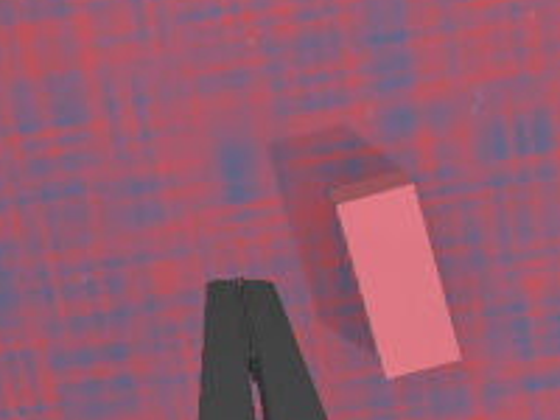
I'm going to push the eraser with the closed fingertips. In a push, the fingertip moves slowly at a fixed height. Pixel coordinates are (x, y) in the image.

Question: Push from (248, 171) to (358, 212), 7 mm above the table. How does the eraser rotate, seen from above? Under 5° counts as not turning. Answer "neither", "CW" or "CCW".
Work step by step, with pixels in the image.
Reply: In the image, it goes mostly right.
The center of mass is at (394, 274).
The push's line passes above the center of mass.
Pushing right, above the center of mass, turns it clockwise.
Answer: CW
